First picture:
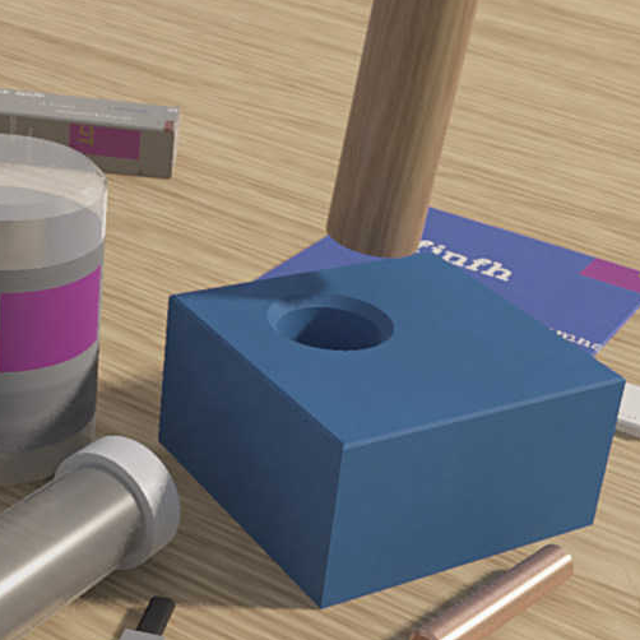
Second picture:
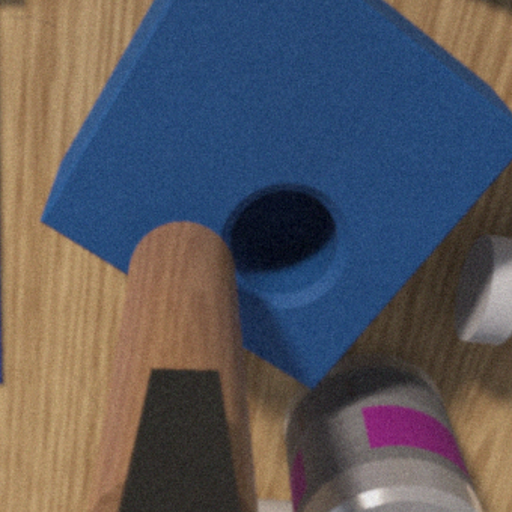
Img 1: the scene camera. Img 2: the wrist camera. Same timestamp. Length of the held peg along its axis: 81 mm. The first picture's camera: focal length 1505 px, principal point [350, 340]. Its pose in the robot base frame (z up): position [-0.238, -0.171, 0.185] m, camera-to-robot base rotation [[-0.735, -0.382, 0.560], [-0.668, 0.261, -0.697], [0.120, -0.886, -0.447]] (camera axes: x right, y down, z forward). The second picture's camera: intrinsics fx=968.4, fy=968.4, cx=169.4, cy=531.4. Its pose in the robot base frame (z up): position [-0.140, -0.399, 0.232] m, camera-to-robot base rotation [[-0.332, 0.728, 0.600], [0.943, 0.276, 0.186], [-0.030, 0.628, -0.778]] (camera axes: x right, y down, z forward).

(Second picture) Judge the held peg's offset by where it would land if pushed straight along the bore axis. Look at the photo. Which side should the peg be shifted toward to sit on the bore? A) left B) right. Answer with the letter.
B
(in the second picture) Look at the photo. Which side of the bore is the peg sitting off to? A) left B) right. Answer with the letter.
A
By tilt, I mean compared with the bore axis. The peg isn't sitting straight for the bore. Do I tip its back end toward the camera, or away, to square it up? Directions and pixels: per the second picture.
Away
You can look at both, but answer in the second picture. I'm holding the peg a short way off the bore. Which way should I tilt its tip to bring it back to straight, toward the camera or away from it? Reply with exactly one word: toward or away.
toward
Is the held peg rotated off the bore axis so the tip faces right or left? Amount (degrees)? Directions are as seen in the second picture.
1° left
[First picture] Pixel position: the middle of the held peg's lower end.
[372, 235]
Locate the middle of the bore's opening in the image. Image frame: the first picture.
[330, 320]
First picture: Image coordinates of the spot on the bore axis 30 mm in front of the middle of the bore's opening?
[350, 166]
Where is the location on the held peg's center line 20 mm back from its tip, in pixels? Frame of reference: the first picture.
[394, 138]
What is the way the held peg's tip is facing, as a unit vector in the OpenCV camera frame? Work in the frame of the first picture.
[-0.20, 0.86, 0.48]
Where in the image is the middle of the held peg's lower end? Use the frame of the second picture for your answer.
[182, 275]
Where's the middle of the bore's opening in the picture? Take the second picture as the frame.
[284, 248]
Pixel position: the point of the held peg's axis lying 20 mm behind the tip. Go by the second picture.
[180, 319]
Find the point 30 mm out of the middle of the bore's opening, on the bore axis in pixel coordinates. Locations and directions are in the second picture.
[296, 326]
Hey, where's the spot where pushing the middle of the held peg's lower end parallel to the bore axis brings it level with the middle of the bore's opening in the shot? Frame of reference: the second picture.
[183, 250]
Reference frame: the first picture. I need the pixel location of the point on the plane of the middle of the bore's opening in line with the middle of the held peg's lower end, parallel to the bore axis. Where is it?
[365, 286]
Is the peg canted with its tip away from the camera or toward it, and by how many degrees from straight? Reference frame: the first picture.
Tip away from the camera, 2°
